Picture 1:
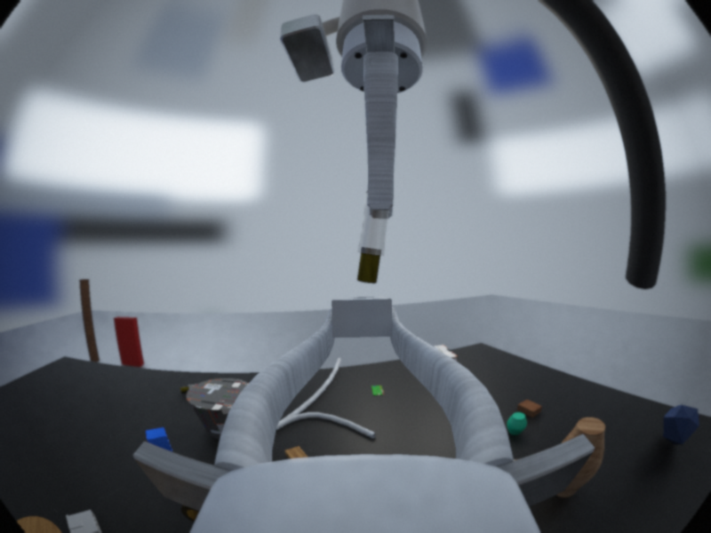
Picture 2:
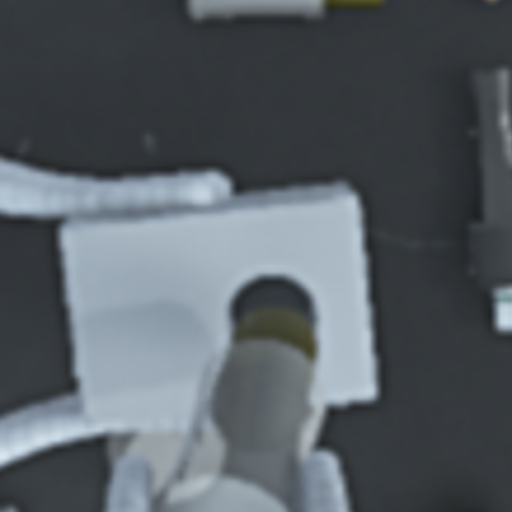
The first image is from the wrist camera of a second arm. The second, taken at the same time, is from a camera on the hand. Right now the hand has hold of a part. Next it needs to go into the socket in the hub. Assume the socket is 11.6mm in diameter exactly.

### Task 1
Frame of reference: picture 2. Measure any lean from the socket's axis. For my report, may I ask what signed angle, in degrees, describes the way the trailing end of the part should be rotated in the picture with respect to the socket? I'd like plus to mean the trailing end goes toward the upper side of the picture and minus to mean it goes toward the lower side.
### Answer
+10°

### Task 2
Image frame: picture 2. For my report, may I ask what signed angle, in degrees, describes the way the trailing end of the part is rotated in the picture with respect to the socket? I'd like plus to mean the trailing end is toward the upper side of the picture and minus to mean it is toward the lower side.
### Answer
-10°

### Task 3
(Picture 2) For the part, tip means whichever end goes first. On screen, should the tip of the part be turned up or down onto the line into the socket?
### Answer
down

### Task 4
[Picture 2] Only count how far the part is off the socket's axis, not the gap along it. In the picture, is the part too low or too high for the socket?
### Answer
It's too low in the picture.

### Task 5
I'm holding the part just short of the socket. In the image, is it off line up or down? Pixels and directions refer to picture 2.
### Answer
down

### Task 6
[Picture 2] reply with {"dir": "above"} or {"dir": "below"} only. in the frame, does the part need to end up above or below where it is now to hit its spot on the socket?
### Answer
{"dir": "above"}

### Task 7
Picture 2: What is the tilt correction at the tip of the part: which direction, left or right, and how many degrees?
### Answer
Left, 8°
